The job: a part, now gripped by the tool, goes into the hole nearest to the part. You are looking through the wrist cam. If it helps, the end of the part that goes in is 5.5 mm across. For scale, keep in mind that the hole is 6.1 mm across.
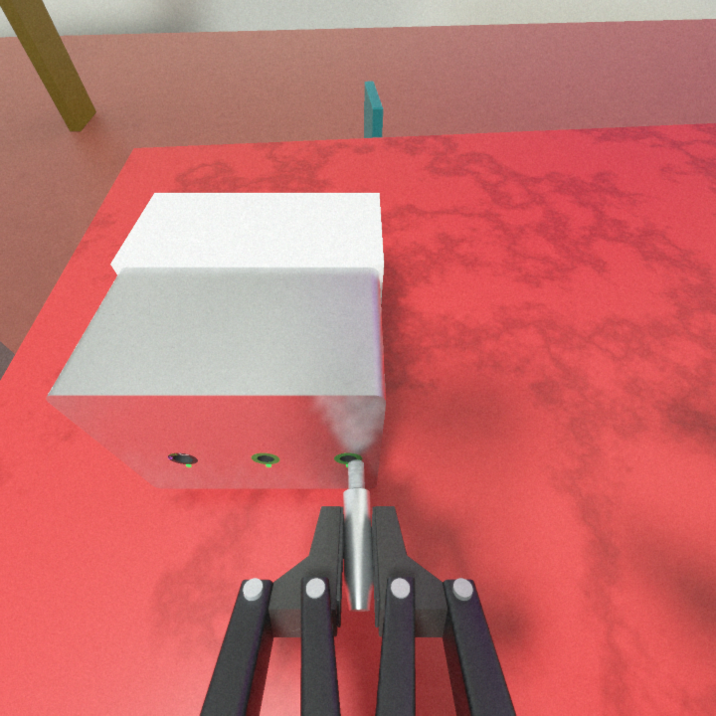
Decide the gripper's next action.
Tilt the part's back end 2° to the far side, pivoting on its tip. Move the part 2.7 mm left and 1.6 mm to the far side. Then push it straight in.
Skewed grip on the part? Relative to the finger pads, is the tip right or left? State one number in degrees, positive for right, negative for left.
-1
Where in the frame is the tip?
(356, 461)
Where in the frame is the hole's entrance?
(348, 458)
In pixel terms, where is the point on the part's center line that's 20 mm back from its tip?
(357, 521)
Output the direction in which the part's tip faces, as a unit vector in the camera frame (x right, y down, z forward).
[-0.02, -0.77, 0.64]
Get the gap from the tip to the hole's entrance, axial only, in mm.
1.8
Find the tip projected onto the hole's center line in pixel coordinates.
(348, 463)
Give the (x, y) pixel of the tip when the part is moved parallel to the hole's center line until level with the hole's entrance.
(356, 457)
